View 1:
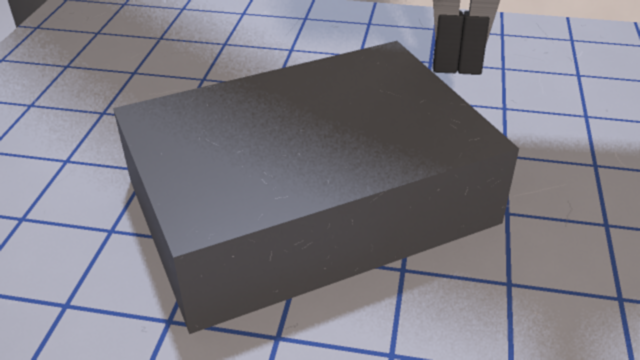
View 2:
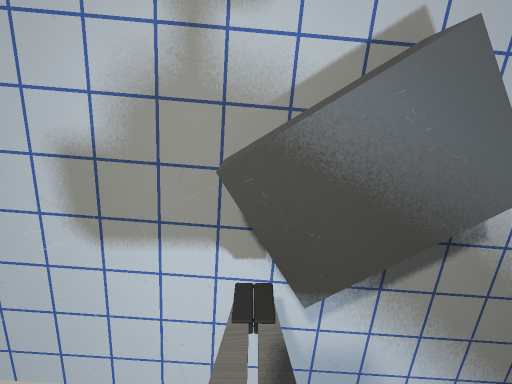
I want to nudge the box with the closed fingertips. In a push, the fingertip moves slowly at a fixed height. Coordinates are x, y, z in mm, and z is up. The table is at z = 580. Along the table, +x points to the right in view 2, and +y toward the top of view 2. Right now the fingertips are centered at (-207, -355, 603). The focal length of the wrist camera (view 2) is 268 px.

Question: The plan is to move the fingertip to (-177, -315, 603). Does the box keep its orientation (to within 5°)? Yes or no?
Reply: Yes

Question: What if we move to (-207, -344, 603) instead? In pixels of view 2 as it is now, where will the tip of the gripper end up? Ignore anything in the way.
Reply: (253, 270)
